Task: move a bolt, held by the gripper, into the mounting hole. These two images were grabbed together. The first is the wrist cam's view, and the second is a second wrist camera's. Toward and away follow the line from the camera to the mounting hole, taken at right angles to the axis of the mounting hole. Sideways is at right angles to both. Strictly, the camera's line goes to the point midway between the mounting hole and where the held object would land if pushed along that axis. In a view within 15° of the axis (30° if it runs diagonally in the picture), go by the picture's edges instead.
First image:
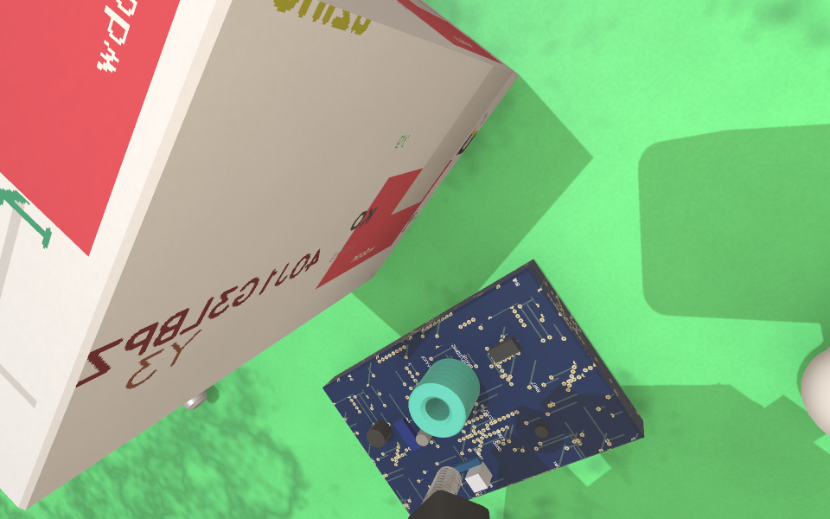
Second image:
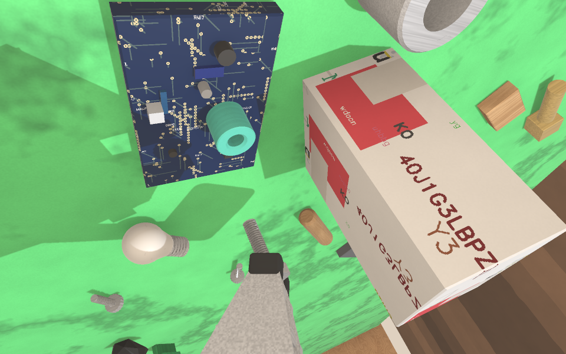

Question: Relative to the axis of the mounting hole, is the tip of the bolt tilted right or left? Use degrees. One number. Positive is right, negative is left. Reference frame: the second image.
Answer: 0
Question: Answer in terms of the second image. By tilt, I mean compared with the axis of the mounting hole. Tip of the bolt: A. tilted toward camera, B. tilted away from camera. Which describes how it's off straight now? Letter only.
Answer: A
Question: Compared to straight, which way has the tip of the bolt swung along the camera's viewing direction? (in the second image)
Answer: Toward the camera
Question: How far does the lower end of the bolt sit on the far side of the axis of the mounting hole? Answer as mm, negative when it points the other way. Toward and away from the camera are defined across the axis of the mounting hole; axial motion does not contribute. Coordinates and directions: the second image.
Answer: 11.0
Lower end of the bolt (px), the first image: [449, 477]
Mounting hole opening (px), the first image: [435, 411]
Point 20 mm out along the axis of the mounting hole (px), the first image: [405, 461]
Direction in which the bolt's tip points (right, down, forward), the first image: [0.35, -0.23, 0.91]
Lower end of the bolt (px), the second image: [248, 222]
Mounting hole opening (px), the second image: [236, 142]
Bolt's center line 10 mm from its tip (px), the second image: [259, 246]
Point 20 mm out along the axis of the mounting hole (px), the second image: [255, 183]
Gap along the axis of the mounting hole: 27.0 mm
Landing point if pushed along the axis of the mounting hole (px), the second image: [226, 166]
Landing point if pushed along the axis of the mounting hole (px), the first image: [484, 403]
